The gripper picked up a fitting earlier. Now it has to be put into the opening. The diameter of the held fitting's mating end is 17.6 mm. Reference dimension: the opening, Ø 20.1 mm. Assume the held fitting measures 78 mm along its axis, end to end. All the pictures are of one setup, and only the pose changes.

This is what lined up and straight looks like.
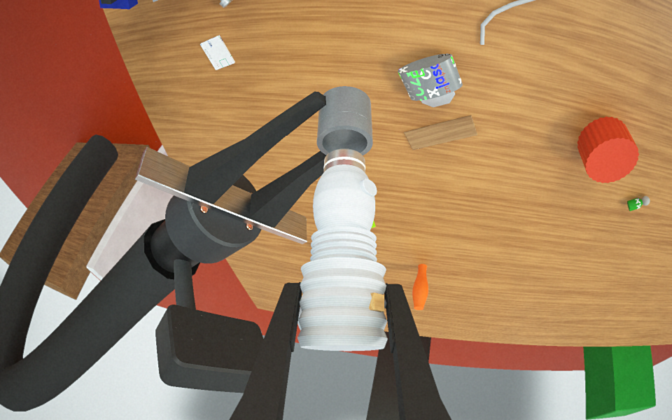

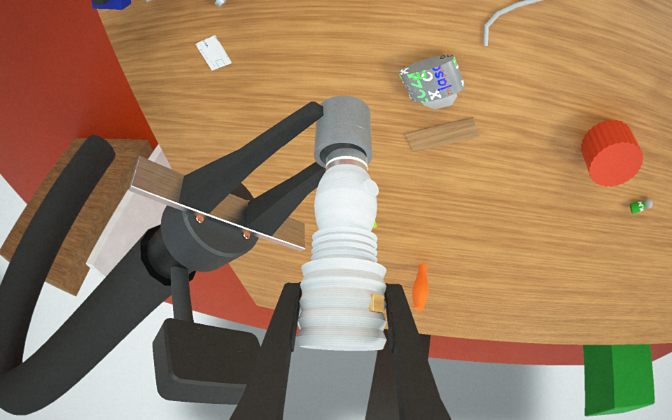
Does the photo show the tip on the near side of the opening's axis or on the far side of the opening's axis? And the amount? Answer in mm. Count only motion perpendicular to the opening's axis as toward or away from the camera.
Far side, 1.6 mm

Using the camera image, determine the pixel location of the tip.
[346, 159]

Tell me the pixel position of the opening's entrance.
[343, 156]

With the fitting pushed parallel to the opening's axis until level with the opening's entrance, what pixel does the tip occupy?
[346, 158]

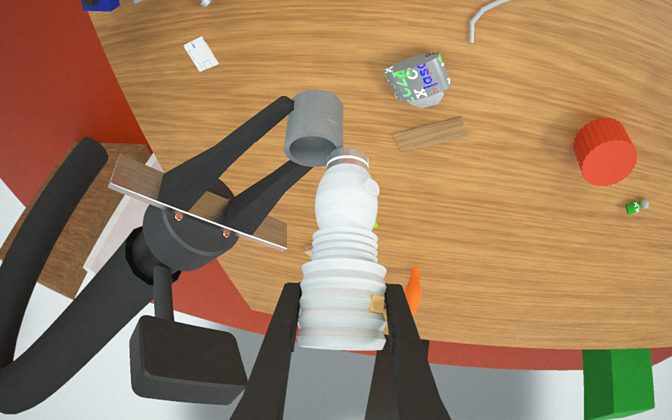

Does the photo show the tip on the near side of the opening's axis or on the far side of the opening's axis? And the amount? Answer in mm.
Far side, 4.0 mm

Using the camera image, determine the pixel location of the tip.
[347, 158]

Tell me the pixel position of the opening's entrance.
[313, 150]

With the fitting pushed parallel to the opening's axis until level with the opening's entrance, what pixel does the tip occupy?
[347, 157]

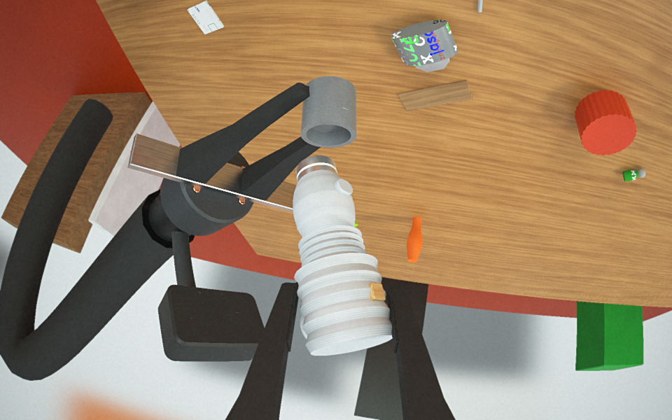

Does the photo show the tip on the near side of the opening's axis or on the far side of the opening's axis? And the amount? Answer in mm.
Far side, 3.7 mm

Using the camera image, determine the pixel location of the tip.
[315, 167]

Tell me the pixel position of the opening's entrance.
[328, 135]

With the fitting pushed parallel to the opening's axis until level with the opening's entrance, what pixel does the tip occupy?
[316, 138]

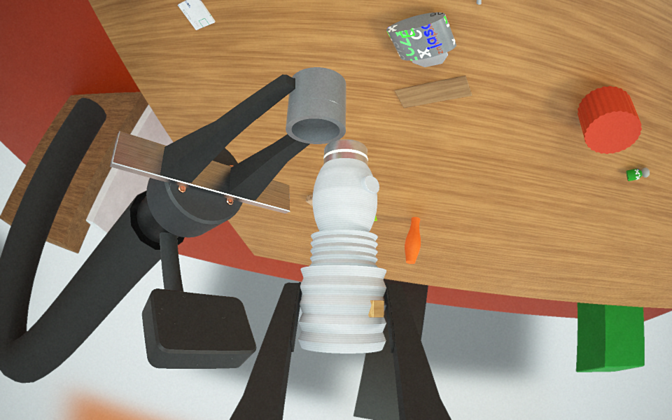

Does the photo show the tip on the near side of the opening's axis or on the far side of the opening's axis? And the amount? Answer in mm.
Far side, 0.2 mm

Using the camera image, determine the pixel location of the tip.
[345, 148]

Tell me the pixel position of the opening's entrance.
[315, 130]

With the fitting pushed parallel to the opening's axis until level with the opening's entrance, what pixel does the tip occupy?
[345, 131]

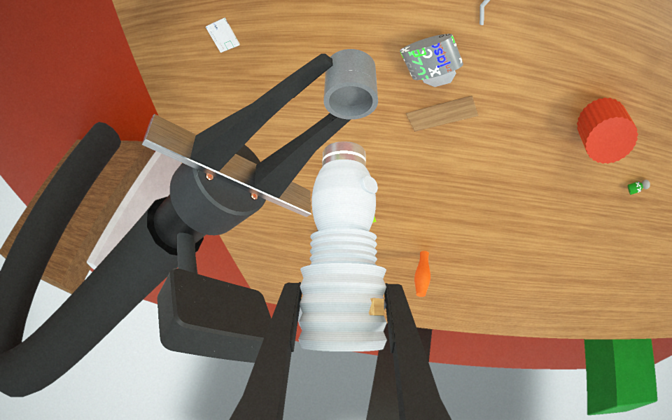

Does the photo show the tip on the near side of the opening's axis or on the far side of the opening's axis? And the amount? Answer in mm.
Far side, 0.6 mm

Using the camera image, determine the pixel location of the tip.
[344, 151]

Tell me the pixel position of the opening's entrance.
[350, 101]

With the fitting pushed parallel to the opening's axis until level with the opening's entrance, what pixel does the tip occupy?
[344, 102]

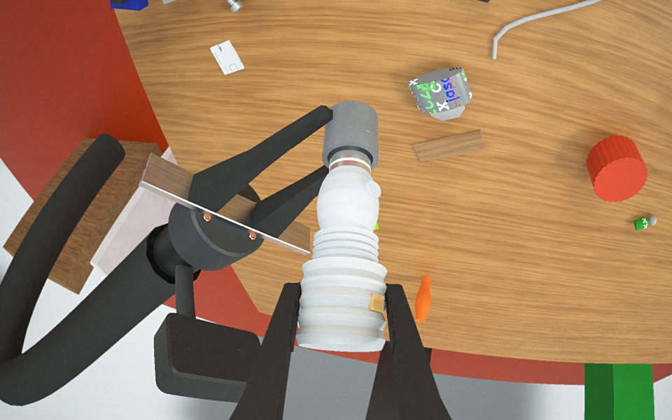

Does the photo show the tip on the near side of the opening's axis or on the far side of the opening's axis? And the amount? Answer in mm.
Near side, 0.9 mm

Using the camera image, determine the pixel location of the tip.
[350, 161]

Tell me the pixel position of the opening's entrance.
[350, 159]

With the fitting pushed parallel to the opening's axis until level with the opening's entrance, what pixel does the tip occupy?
[350, 158]
